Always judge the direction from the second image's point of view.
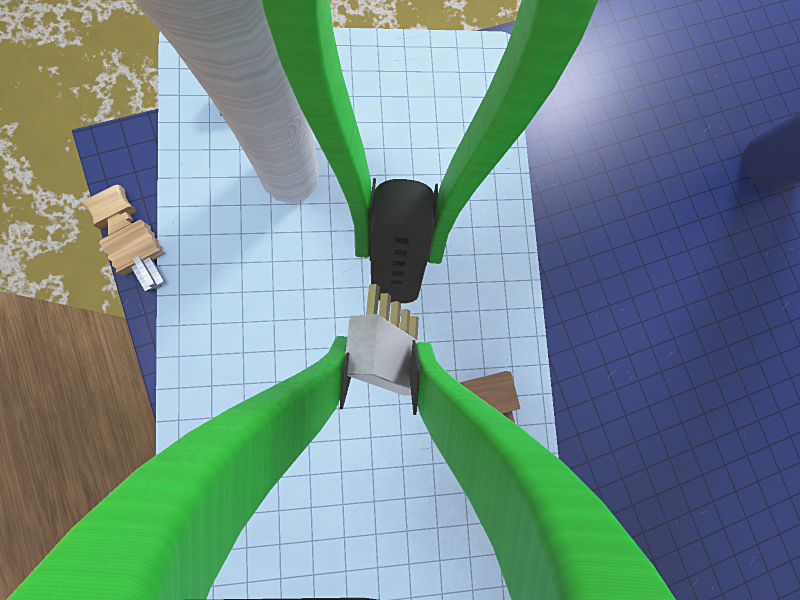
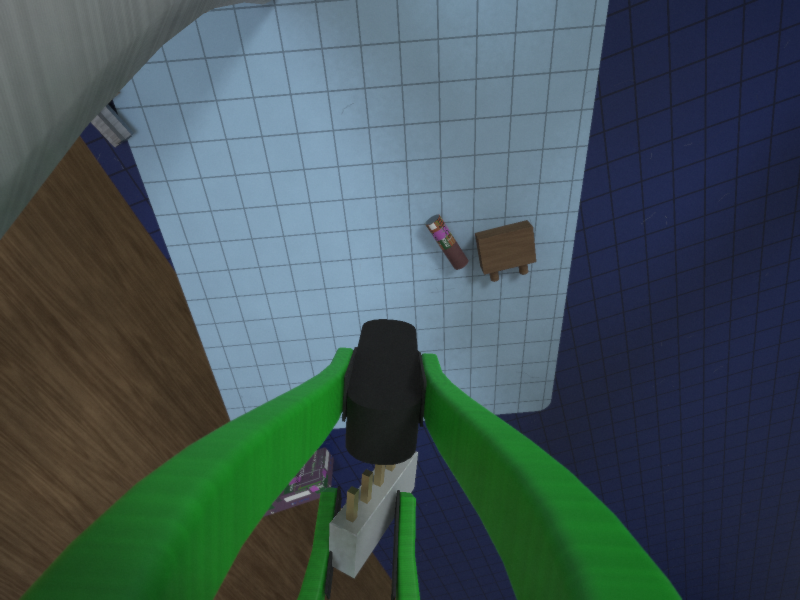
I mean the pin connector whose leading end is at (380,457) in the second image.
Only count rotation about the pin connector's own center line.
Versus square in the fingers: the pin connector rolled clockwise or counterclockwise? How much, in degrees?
26° clockwise
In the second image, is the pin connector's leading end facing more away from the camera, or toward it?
toward
